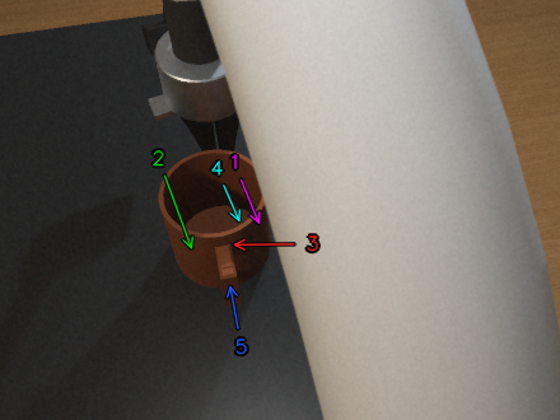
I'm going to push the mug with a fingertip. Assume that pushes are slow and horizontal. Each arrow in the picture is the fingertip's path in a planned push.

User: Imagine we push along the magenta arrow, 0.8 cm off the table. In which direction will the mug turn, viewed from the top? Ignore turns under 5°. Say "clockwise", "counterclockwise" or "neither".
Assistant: clockwise
